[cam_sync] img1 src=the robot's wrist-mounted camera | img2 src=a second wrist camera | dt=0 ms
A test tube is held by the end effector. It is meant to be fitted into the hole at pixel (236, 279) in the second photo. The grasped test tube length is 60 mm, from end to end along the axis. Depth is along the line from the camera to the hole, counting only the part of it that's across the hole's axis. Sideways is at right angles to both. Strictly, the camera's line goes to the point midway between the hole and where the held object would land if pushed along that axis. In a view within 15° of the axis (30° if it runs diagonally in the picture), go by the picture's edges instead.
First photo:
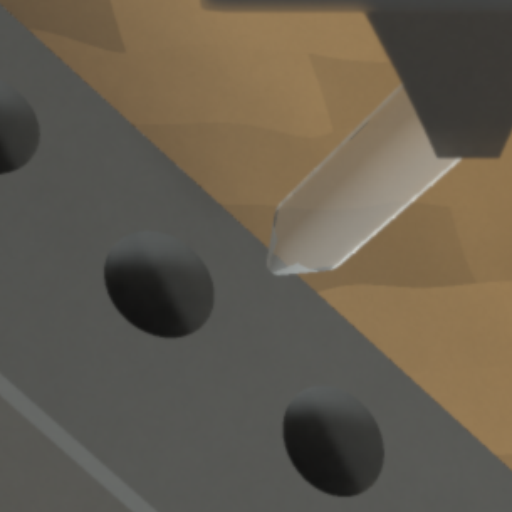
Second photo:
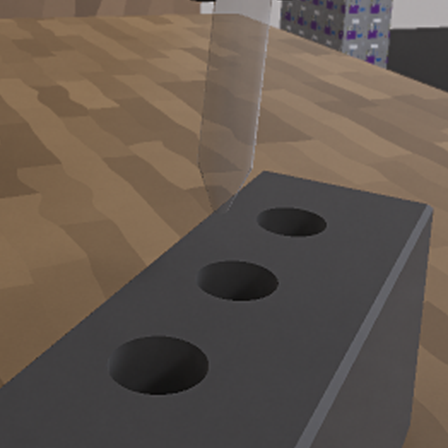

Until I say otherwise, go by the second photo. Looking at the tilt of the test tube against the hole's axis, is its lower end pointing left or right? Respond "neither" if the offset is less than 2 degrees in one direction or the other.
left
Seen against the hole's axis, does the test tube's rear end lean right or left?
right
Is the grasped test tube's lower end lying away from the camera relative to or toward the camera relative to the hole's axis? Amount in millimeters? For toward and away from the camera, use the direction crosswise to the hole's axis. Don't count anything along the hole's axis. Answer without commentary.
away, 9 mm
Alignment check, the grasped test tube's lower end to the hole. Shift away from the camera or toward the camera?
toward
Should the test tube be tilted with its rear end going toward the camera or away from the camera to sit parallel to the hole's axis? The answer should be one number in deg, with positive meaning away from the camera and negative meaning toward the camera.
1
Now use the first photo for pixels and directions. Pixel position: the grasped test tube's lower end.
(276, 265)
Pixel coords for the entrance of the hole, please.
(160, 283)
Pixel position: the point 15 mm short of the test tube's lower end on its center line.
(353, 193)
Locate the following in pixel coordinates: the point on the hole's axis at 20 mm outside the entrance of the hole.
(260, 179)
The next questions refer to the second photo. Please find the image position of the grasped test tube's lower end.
(219, 211)
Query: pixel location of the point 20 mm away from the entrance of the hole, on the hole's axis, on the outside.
(246, 140)
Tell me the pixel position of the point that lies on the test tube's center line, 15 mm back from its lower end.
(230, 113)
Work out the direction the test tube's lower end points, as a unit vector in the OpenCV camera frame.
[-0.11, 0.98, 0.17]
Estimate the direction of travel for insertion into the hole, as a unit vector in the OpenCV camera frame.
[-0.07, 0.99, 0.16]
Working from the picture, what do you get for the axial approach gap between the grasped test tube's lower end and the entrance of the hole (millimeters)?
6 mm
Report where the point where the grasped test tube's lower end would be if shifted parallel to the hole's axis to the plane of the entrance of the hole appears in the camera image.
(217, 250)
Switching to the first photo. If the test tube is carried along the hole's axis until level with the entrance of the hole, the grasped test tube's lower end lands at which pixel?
(246, 293)
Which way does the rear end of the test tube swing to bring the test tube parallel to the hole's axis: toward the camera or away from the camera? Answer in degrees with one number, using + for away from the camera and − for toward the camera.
3
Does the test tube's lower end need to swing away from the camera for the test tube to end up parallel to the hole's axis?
no
